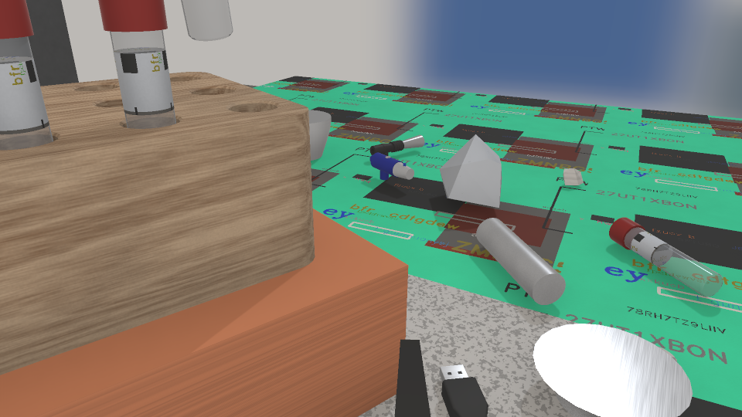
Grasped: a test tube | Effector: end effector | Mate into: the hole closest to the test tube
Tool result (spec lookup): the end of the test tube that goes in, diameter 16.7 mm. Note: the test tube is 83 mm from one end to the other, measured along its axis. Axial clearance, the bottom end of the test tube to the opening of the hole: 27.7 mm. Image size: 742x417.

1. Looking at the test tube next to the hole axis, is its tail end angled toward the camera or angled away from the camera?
Toward

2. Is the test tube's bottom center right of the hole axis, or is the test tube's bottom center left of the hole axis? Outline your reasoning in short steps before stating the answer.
Bottom at (211, 34), hole at (253, 106)
Gap along the axis ≈ 27.7 mm
Pushed straight in, it lands at (219, 106)
Its miss has a component of 33.7 px left
Scale that way ≈ 2.55 px/mm
Offset = 33.7 / 2.55 = 13.2 mm
Final answer: Left

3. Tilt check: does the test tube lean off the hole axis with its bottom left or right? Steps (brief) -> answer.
Bottom at (211, 34)
10 mm back along its center line: (206, 7)
If it were straight, that would be at (208, 6)
The difference has a component of 2.0 px left
At about 2.8 px/mm, that's 2.0 / 2.8 = 0.7 mm
Its tail end leans asin(0.7 / 10) = 4° that way, so its bottom points right
Final answer: Right

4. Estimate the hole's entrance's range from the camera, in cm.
22.4 cm

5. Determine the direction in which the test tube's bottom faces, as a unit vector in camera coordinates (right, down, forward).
[0.02, 0.82, 0.58]

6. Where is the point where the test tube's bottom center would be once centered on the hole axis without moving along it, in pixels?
(247, 34)
